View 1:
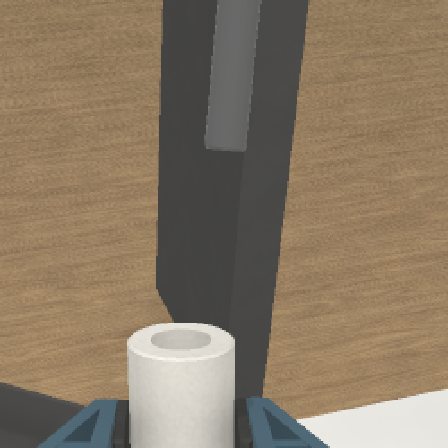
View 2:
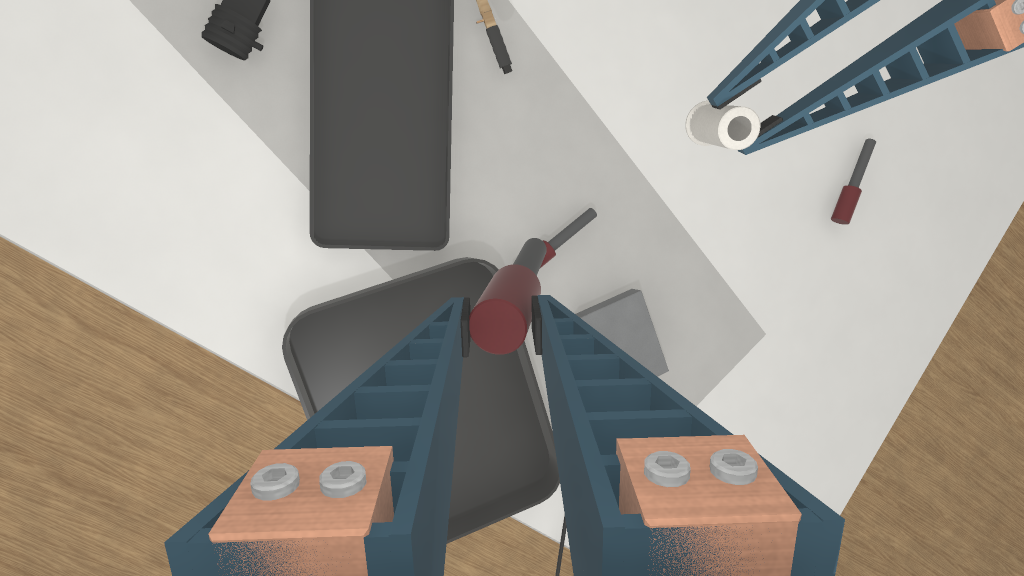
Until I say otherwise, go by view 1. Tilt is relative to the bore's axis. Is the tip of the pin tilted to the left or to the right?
The tip is tilted to the left.

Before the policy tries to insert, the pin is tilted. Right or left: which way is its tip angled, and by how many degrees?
Left, 5 degrees

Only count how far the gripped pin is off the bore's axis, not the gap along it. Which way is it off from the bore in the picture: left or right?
Right

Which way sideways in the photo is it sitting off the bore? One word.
right

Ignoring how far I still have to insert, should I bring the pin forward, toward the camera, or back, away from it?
I should bring it forward.

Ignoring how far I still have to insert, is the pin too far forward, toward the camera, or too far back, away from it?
It's too far back.

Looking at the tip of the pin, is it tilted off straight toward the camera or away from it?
Toward

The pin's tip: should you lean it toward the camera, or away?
away
